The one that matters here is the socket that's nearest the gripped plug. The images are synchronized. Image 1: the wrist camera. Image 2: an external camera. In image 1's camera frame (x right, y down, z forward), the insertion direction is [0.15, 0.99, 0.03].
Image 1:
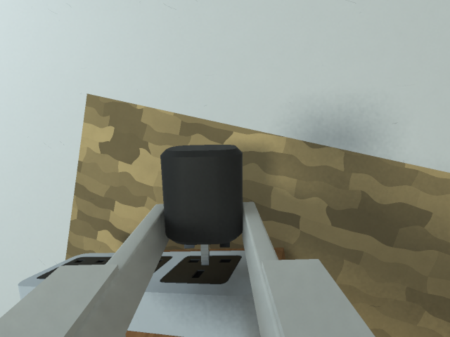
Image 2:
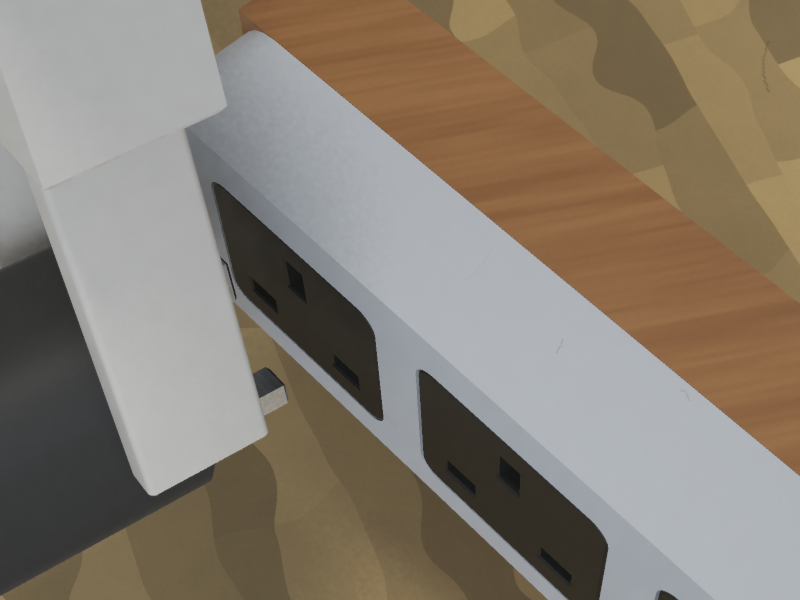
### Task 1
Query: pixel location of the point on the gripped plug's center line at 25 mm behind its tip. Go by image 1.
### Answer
[204, 214]
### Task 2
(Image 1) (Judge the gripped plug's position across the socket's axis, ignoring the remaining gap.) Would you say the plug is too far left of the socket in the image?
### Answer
No
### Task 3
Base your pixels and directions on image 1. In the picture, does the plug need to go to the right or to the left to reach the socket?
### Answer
It needs to go to the left.
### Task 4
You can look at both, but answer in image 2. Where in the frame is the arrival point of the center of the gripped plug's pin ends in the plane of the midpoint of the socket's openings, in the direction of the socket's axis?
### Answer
[278, 278]
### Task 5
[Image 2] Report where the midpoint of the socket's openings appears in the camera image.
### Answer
[298, 304]
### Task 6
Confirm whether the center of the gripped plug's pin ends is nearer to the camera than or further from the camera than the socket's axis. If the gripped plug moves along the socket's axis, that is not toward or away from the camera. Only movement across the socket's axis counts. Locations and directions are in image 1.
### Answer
Nearer
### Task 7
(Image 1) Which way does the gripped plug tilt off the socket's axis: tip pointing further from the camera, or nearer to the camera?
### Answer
Further
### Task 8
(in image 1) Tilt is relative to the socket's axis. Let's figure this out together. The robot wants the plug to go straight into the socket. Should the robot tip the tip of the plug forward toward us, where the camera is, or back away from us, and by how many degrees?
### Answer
Forward toward us, 9 degrees.
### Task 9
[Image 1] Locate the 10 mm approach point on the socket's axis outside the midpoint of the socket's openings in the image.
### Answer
[200, 251]
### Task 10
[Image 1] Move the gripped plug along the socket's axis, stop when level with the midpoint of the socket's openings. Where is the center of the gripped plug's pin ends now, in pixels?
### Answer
[208, 270]
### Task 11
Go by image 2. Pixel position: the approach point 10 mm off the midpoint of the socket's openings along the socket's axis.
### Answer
[254, 338]
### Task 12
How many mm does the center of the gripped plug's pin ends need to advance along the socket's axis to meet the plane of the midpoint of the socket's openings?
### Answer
9.3 mm
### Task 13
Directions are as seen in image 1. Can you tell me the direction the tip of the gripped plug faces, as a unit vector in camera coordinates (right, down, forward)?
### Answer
[0.02, 0.98, 0.17]
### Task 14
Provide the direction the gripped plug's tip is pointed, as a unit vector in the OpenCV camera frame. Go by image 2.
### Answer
[0.83, -0.44, 0.34]
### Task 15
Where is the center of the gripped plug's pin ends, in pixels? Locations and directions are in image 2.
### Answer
[237, 310]
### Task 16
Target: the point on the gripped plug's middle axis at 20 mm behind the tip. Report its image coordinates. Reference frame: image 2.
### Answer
[133, 362]
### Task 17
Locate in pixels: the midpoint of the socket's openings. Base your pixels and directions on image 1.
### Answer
[203, 267]
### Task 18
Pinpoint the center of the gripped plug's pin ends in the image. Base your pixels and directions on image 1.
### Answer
[206, 254]
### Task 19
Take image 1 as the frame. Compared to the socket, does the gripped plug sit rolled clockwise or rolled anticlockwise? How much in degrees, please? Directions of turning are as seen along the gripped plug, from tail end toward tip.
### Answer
19° anticlockwise
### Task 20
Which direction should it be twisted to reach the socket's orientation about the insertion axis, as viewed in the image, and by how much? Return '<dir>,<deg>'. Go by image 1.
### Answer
clockwise,19
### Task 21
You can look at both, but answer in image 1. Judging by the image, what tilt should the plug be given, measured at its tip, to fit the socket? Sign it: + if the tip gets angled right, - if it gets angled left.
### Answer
6°
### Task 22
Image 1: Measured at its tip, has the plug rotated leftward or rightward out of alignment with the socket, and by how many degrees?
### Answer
Leftward, 6°
